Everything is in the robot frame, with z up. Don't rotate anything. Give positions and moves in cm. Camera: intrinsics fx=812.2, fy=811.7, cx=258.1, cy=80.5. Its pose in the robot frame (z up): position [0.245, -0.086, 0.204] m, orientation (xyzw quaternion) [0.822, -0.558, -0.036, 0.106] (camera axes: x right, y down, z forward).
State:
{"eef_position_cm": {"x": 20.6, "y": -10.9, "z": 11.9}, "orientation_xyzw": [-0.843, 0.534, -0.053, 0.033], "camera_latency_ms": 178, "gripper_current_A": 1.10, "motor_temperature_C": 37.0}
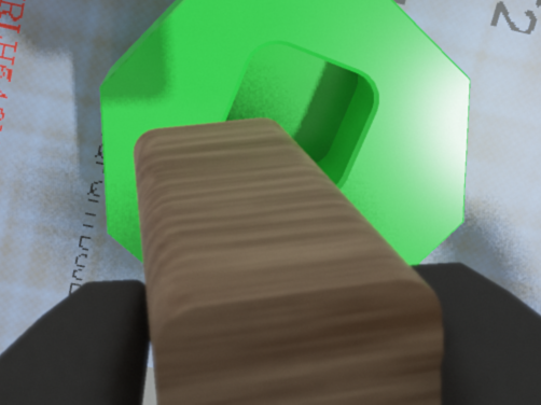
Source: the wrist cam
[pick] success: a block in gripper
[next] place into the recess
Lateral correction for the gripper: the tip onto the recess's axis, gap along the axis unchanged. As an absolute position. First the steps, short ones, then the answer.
Now at {"x": 20.6, "y": -10.9, "z": 11.9}
Move by {"x": 0.6, "y": -1.9, "z": 0.0}
x: 20.6 + 0.6 = 21.2
y: -10.9 - 1.9 = -12.8
z: 11.9 + 0.0 = 11.9
Answer: {"x": 21.2, "y": -12.8, "z": 11.9}
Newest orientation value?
[-0.843, 0.534, -0.053, 0.033]
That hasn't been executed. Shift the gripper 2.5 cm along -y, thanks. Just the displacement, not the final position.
{"x": 0.0, "y": -2.5, "z": 0.0}
